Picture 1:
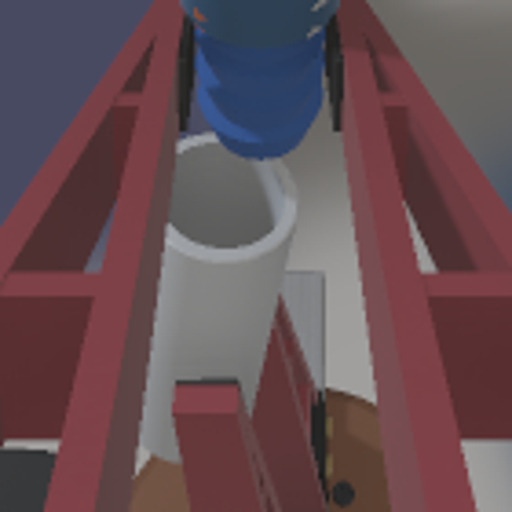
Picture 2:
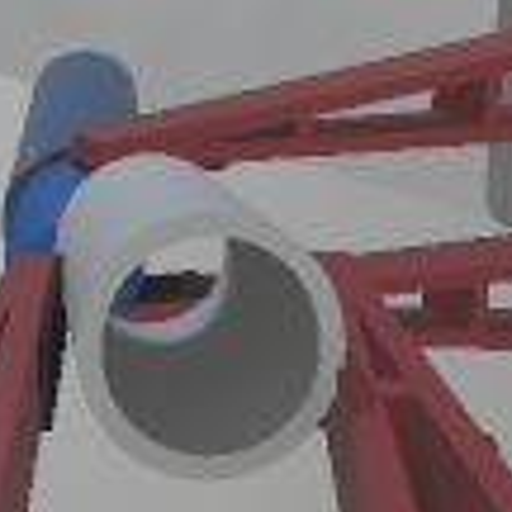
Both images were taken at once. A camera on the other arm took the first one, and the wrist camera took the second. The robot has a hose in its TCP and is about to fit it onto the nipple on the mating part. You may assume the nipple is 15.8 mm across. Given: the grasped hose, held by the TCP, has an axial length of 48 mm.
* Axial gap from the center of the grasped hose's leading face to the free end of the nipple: 4.3 mm
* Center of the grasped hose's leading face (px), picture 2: [149, 247]
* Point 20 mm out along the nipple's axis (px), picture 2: [69, 341]
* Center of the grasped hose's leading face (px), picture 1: [221, 193]
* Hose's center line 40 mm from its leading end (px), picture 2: [198, 324]

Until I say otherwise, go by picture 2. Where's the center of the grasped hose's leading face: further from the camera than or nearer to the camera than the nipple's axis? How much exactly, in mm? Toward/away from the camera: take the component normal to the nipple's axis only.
Nearer, 4.5 mm

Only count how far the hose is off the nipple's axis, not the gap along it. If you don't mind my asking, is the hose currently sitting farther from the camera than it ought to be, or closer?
closer
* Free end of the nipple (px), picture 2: [73, 278]
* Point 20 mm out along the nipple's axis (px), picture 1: [260, 210]
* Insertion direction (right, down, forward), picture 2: [-0.05, -0.16, 0.99]

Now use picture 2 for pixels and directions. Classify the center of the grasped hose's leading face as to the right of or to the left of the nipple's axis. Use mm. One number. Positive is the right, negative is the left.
8.2
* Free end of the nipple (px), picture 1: [260, 120]
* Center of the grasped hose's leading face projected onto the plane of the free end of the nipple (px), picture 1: [220, 172]

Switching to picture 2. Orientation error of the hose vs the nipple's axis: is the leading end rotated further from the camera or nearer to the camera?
Further
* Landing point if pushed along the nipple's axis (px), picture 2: [148, 236]

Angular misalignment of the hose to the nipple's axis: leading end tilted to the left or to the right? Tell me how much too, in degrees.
Left, 4°

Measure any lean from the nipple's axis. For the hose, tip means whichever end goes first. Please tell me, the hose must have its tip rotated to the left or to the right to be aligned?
To the right.
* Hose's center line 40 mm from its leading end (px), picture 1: [192, 368]
